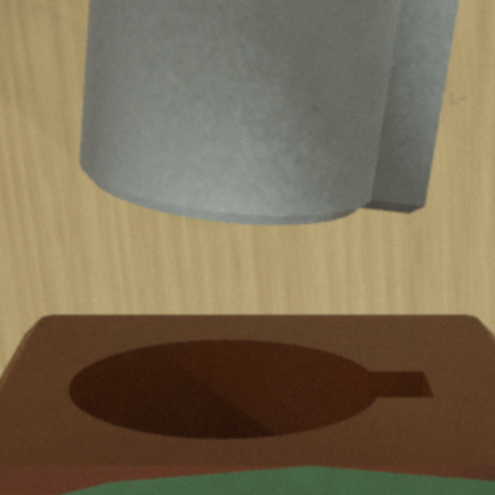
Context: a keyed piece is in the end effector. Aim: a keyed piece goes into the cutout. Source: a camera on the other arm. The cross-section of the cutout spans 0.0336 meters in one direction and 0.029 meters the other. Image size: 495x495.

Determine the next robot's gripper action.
Tilt the keyed piece's tail end 6 deg left and 4 deg farther from the camera, pivoting on its tip. Roll it 2 deg counterclockwise, as seen from its tail end. Shift the keyed piece 10.8 mm closer to the camera. Then push it straight in.
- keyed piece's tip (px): (226, 186)
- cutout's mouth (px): (224, 383)
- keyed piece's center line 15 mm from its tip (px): (243, 29)
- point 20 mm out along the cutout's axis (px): (223, 170)
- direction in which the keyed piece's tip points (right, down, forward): [-0.11, 0.92, 0.37]
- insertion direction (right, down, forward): [0.00, 0.95, 0.31]
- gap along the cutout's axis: 16.7 mm
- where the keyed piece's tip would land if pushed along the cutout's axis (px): (227, 349)
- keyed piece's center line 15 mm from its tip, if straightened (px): (225, 27)
